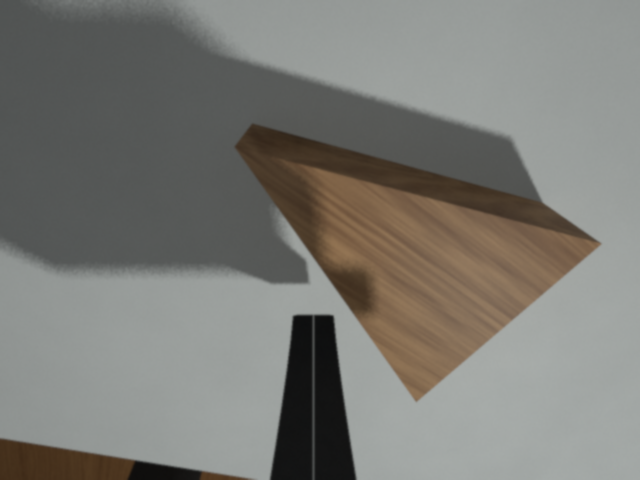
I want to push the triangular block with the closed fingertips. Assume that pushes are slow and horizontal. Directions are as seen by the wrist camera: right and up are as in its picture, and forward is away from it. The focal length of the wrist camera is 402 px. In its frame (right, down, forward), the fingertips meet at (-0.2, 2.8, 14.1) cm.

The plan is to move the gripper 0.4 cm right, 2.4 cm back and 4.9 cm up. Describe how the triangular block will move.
It slides, and turns clockwise by about 20° (seen from above).

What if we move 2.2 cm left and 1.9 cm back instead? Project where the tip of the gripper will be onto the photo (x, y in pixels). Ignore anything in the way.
(239, 333)

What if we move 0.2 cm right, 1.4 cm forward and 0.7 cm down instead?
(319, 331)

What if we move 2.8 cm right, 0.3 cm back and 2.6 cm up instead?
(394, 247)

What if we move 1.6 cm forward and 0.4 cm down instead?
(314, 322)

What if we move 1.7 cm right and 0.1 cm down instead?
(362, 322)
